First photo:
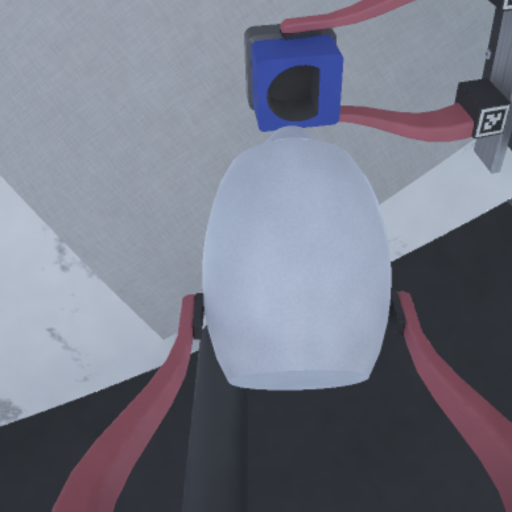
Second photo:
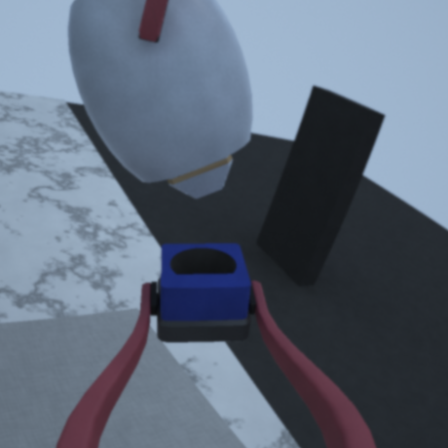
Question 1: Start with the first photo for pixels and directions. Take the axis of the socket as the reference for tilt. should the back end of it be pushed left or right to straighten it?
right

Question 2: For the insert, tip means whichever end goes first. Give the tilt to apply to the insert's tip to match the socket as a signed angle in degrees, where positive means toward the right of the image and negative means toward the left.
-13°

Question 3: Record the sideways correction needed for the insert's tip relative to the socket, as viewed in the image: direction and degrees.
Left, 13°

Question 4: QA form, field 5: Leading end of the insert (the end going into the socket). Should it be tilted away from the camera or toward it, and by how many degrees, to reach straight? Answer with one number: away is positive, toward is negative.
19°

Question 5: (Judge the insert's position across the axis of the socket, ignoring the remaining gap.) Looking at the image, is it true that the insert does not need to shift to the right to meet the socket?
No

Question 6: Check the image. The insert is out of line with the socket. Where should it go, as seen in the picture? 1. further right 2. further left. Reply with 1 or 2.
1

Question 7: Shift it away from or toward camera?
Away

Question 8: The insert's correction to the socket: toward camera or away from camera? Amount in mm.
Away from camera, 4 mm.
